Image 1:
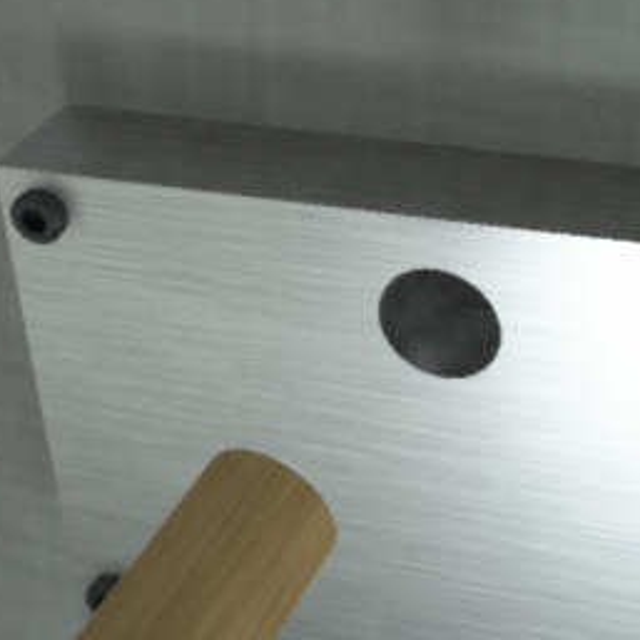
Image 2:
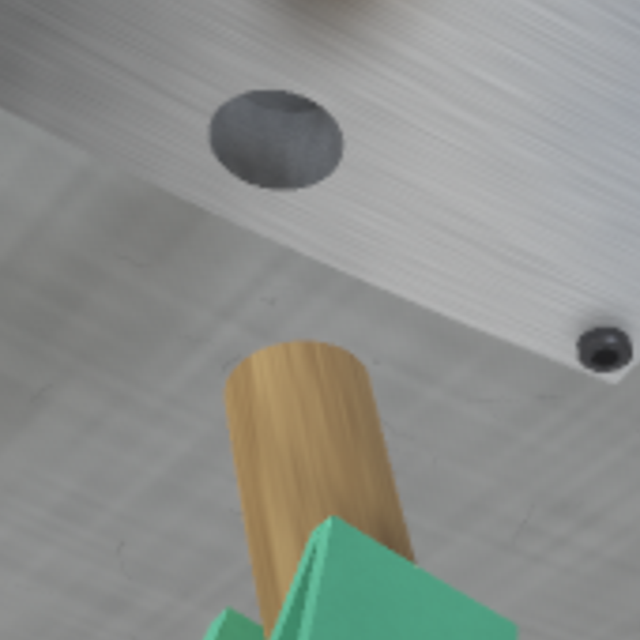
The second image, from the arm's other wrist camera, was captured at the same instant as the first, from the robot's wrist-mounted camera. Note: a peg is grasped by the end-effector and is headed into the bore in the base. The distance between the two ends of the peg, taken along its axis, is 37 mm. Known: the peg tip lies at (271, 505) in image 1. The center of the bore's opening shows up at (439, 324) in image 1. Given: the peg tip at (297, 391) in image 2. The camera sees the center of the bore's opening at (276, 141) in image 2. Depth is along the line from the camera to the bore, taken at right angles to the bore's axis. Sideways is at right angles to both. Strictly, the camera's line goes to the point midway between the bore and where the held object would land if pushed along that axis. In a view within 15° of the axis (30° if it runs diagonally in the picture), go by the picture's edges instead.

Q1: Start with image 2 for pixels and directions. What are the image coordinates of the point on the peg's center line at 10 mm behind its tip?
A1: (314, 474)
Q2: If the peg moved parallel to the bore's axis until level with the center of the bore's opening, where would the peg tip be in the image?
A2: (314, 168)
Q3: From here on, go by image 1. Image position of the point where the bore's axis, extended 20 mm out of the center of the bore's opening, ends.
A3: (368, 449)
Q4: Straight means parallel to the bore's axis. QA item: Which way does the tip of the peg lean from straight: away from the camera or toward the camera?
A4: The tip leans 11° toward the camera.
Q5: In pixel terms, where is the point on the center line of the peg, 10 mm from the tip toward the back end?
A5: (207, 595)
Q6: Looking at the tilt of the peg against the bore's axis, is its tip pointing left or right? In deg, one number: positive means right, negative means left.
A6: 3
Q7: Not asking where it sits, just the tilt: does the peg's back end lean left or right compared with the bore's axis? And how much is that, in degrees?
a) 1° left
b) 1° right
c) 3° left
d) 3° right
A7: c
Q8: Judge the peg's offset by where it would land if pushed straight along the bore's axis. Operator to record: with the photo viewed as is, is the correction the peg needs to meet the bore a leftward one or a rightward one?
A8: Rightward
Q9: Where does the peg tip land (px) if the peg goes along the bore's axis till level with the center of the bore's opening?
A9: (393, 309)
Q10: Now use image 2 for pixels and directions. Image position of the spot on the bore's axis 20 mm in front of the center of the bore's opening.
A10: (260, 284)
